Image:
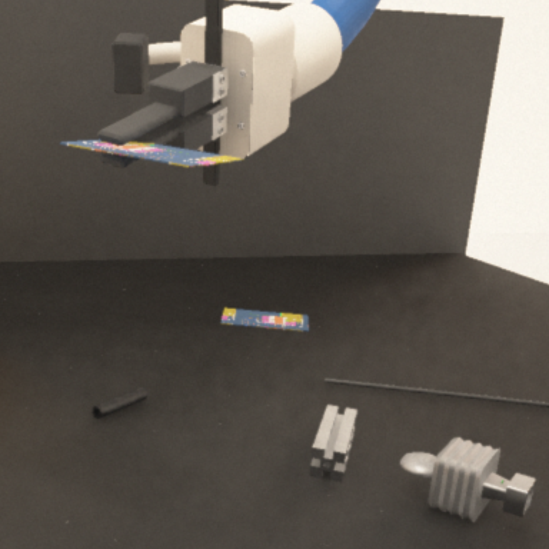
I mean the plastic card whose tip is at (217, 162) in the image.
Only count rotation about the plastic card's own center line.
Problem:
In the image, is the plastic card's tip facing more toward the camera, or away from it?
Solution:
toward
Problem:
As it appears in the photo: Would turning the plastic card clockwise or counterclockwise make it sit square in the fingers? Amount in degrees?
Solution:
17° counterclockwise
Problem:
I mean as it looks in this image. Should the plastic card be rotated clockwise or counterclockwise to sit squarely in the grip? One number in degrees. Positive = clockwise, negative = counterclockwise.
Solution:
-17
